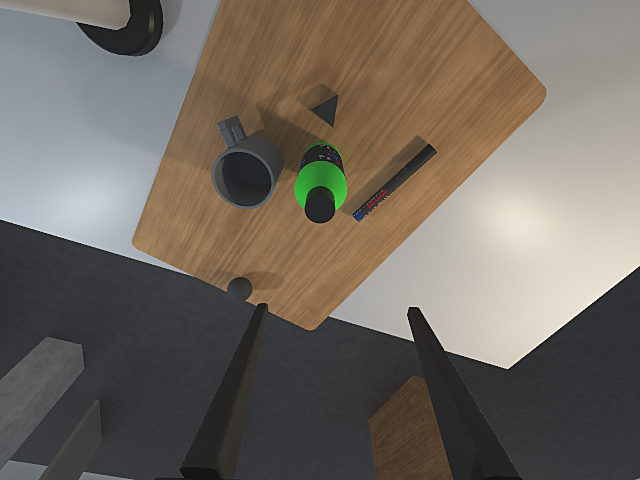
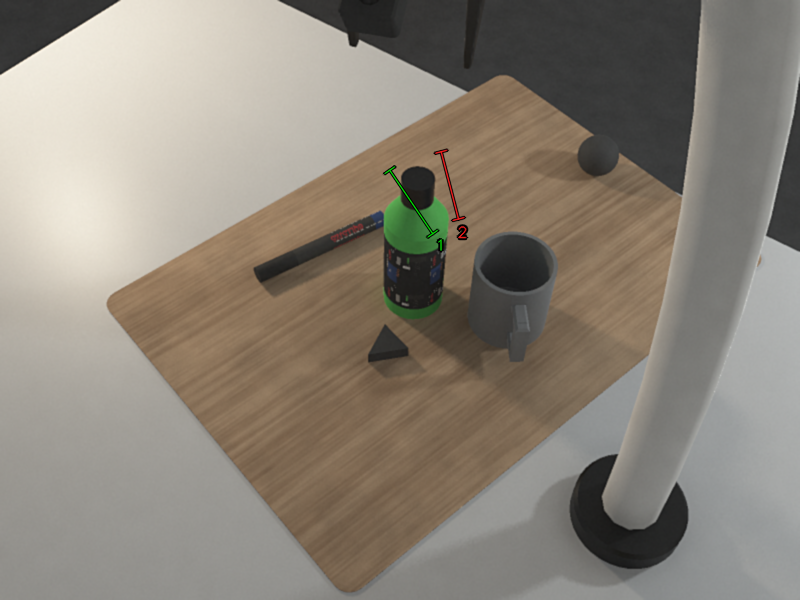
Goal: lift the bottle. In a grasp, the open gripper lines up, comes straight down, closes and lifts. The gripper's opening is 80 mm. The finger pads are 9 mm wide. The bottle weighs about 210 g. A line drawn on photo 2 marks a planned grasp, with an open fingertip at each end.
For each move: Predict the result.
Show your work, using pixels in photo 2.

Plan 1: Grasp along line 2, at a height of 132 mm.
Open fingertips: [441, 151] and [458, 218]
Way in: clear.
Between the pads: nothing. They close 11 mm to the side of it.
Answer: The fingers miss it, and close on air.
